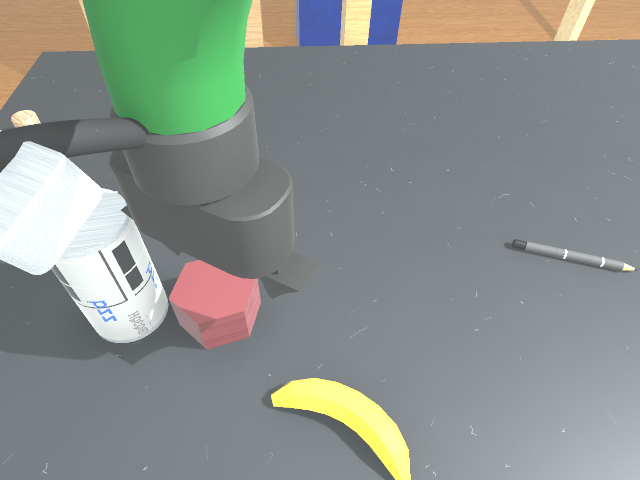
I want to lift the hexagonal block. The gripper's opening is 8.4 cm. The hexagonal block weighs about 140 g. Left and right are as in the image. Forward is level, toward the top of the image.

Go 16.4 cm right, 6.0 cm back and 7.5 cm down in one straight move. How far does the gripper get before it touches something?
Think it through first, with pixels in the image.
Path of the gripper's tip: [224, 274] to [436, 394]
Height above the table: 8.7 cm to 1.2 cm
Nothing is in the way.
Answer: All the way
